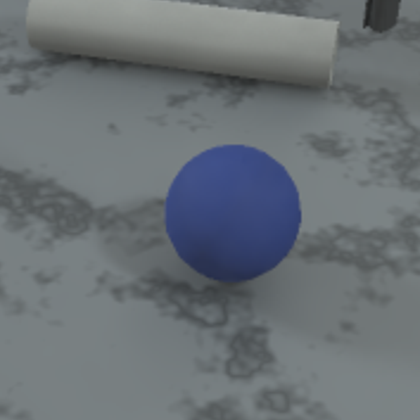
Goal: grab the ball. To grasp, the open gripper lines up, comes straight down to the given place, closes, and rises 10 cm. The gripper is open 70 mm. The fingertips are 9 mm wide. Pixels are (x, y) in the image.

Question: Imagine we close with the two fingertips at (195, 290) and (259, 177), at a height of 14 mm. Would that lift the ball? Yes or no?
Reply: Yes
